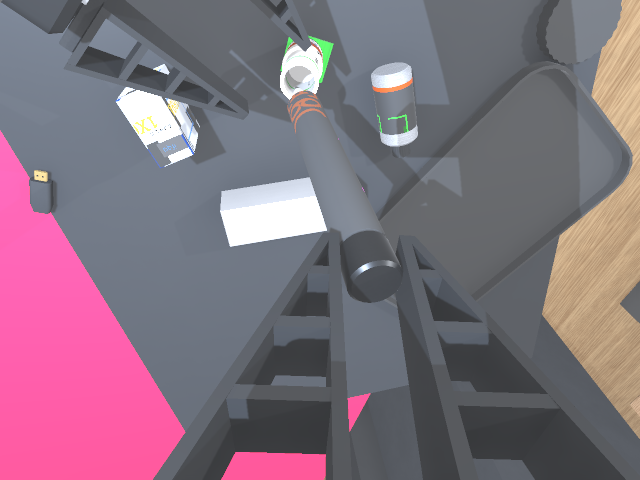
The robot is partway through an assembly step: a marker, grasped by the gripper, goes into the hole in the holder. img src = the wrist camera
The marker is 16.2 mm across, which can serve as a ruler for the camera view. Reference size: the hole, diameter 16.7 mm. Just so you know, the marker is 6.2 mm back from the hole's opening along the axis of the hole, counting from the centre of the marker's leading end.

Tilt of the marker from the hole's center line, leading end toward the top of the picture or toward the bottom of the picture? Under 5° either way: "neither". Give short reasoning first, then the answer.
Leading end at (296, 87)
50 mm back along its center line: (313, 130)
If it were straight, that would be at (290, 116)
The difference has a component of 14.6 px toward the bottom of the picture
At about 2.29 px/mm, that's 14.6 / 2.29 = 6.4 mm
Its rear end leans asin(6.4 / 50) = 7° that way, so its leading end points toward the top of the picture
Final answer: up

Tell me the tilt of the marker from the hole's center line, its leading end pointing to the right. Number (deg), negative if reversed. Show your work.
Leading end at (296, 87)
50 mm back along its center line: (313, 130)
If it were straight, that would be at (290, 116)
The difference has a component of 23.1 px to the right
At about 2.32 px/mm, that's 23.1 / 2.32 = 10.0 mm
Its rear end leans asin(10.0 / 50) = 12° that way, so its leading end points to the left
Final answer: -12

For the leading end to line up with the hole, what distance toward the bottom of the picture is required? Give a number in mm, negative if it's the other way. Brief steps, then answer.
Leading end at (296, 87), hole at (299, 82)
Gap along the axis ≈ 6.2 mm
Pushed straight in, it lands at (297, 85)
Its miss has a component of 2.7 px toward the bottom of the picture
Scale that way ≈ 1.94 px/mm
Offset = 2.7 / 1.94 = 1.4 mm
Final answer: -1.4
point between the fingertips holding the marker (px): (366, 252)
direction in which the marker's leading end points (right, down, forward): [-0.19, -0.63, 0.75]
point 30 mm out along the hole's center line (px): (296, 97)
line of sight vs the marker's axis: 22°
